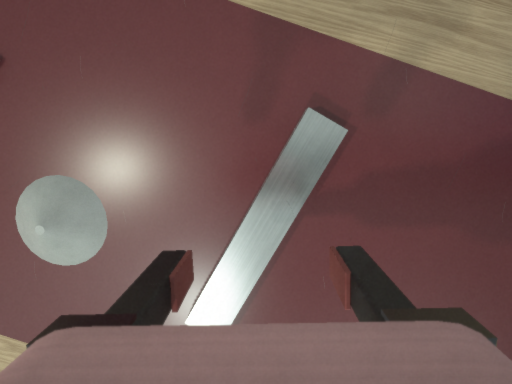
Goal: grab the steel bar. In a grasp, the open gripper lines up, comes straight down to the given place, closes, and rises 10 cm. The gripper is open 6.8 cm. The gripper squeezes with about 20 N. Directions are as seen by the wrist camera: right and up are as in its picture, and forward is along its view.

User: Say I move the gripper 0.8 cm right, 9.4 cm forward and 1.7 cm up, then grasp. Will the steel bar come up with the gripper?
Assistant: No
